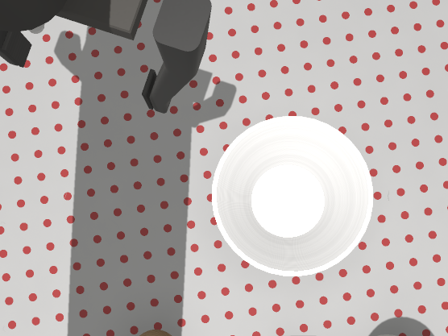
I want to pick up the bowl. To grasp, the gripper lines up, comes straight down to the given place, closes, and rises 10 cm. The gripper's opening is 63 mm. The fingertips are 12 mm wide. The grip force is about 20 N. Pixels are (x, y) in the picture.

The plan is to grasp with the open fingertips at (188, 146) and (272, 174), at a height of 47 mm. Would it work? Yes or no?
No
